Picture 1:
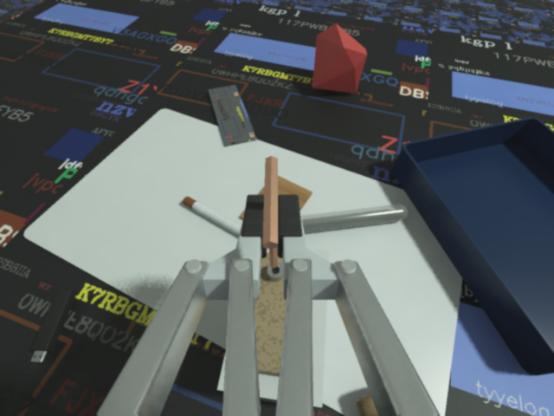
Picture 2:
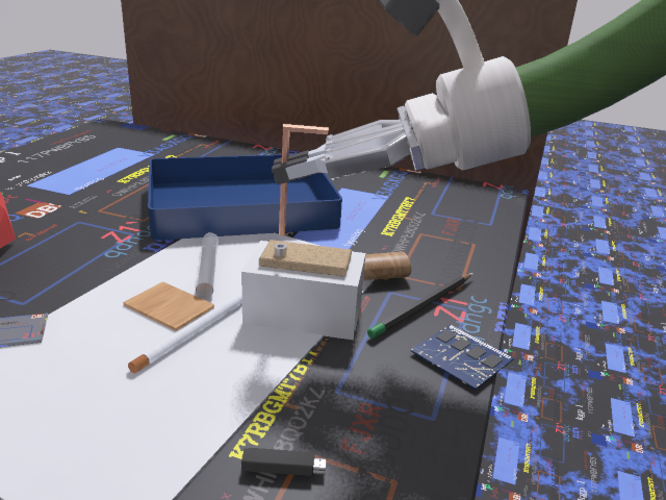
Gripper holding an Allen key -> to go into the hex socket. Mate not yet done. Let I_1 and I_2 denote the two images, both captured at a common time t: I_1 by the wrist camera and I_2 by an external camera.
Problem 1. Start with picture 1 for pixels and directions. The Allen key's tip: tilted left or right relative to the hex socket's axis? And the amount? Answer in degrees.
right, 0.2 degrees

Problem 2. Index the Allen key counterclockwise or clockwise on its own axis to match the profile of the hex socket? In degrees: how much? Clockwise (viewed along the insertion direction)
Unclear from this view: probably between 19.0 degrees clockwise and 12.0 degrees counterclockwise. I'd look again from closer, or from another side.

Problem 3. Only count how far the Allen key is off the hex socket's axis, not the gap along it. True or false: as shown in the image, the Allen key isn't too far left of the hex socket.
False

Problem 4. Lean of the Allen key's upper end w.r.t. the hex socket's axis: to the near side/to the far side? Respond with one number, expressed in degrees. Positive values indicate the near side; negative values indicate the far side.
1.4

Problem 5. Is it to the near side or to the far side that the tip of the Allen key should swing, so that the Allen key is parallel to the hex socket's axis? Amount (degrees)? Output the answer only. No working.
near side, 1.4 degrees
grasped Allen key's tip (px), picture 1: x=273, y=264
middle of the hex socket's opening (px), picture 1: x=275, y=270
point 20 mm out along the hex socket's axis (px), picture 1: x=275, y=255
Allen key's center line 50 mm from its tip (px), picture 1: x=272, y=219
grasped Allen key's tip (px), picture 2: x=281, y=234
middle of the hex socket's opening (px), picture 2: x=280, y=246
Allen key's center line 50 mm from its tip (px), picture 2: x=284, y=173
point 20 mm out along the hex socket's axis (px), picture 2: x=281, y=222
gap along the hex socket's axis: 10.3 mm
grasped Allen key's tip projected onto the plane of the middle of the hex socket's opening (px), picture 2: x=281, y=246
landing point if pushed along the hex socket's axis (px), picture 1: x=273, y=271

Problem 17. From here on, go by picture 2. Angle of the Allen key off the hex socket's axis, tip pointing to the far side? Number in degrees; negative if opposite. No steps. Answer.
0.3
